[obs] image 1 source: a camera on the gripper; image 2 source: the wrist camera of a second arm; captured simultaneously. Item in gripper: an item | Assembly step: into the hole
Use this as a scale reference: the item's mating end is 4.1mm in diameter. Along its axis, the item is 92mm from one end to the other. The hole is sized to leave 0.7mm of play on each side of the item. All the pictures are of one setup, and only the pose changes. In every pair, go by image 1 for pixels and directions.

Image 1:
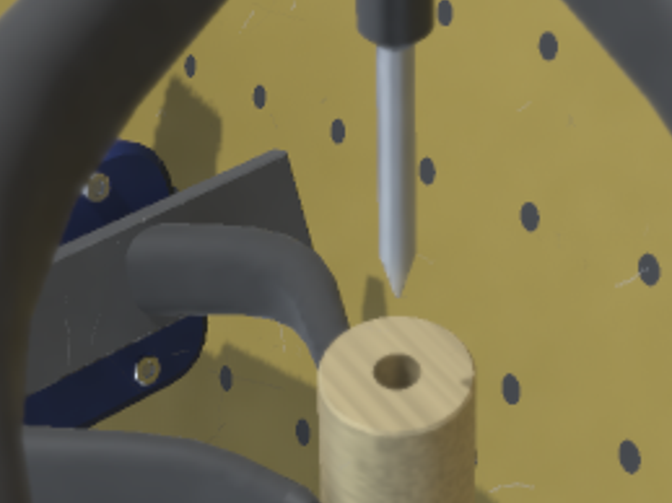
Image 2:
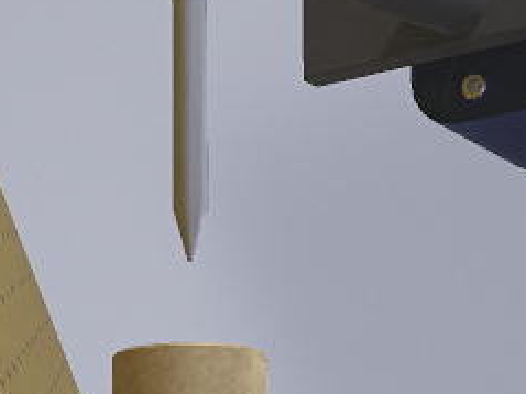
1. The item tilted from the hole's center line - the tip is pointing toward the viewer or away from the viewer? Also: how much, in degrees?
0 degrees
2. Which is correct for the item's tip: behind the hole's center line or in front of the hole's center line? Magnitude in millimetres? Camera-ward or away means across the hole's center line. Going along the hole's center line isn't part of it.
in front, 0.5 mm
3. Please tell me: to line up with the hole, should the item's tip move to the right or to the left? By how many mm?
left, 0.1 mm
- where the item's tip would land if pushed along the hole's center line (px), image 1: [398, 374]

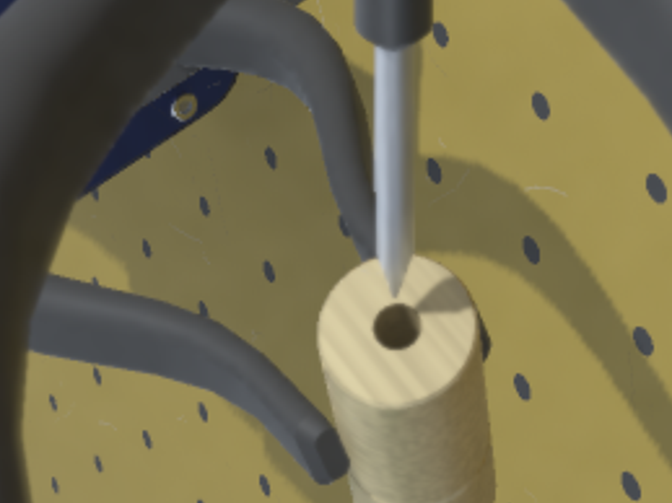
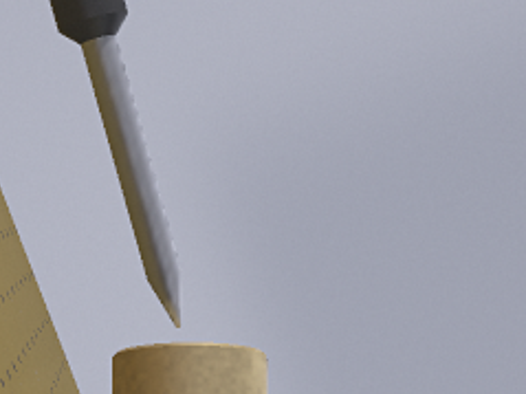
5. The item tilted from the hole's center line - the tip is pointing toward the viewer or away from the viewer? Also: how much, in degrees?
toward, 19 degrees
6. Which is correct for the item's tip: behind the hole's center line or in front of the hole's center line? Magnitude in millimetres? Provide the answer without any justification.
behind, 2.0 mm
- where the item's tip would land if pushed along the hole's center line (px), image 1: [397, 309]

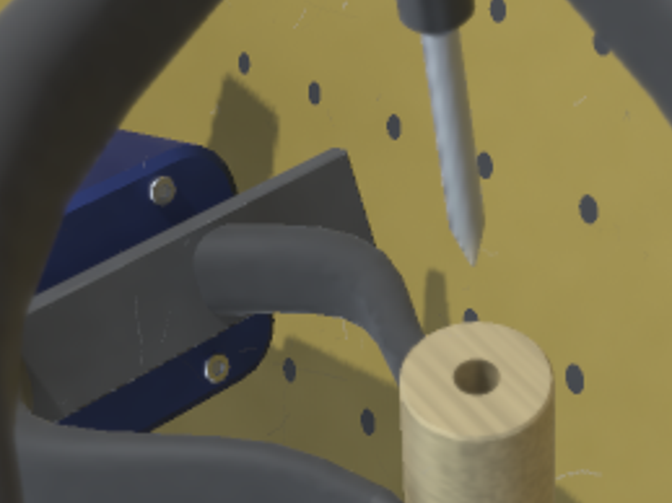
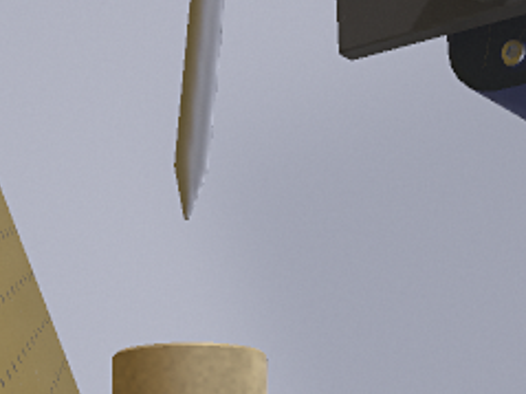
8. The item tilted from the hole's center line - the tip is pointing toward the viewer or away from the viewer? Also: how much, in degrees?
away, 3 degrees
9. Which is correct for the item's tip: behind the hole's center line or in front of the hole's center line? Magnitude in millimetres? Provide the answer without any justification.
behind, 0.6 mm
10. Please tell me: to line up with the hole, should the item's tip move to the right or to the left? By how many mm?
right, 0.1 mm
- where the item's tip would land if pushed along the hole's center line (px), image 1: [475, 373]

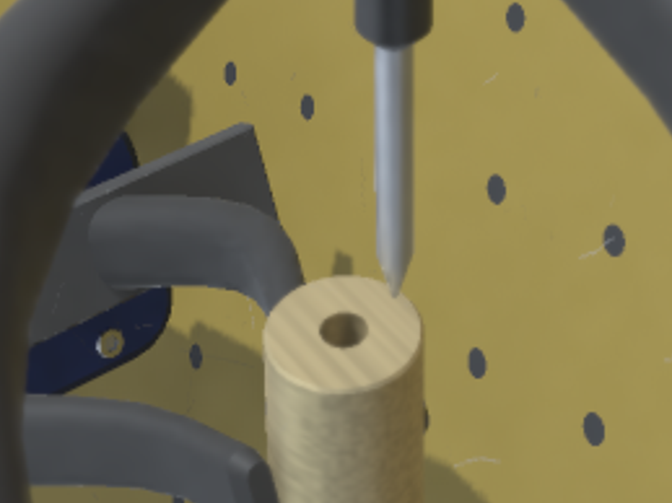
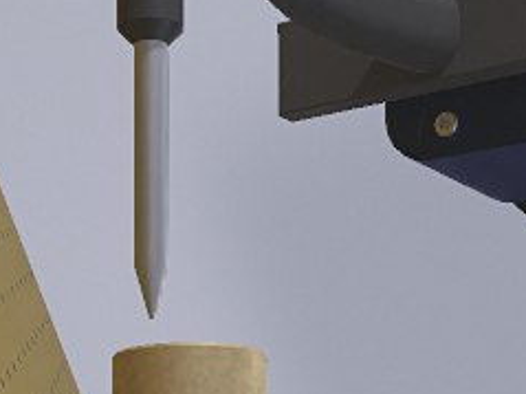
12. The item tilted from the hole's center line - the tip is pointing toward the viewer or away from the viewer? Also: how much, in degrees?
0 degrees
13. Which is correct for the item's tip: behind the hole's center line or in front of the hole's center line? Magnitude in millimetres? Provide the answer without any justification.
in front, 0.4 mm
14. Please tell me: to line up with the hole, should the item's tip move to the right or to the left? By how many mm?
left, 5.7 mm
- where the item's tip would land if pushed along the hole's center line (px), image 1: [395, 331]

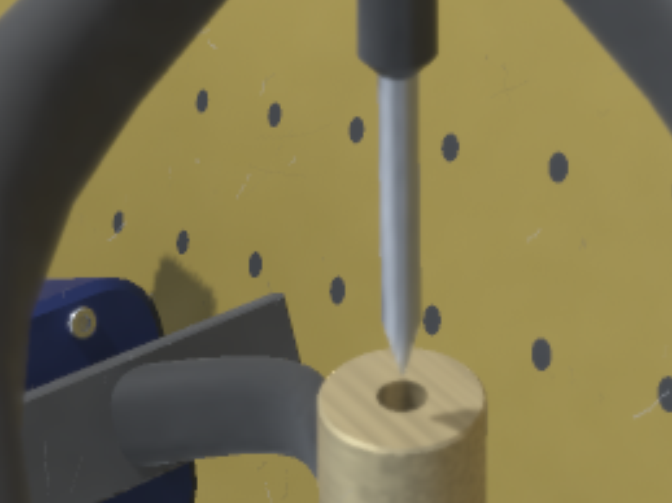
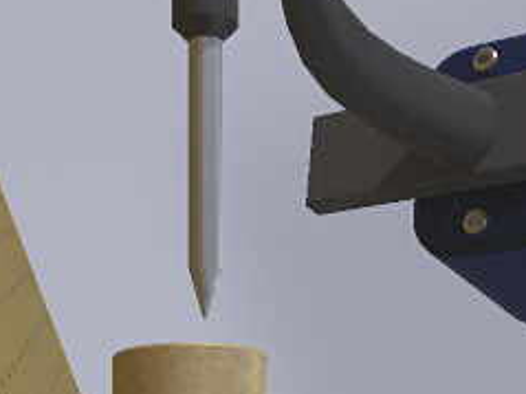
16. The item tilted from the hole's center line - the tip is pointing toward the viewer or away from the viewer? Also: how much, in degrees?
0 degrees
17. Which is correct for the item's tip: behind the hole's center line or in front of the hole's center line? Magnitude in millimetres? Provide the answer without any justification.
in front, 3.2 mm
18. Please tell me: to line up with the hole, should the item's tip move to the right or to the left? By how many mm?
0.0 mm
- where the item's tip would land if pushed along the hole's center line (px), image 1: [402, 414]
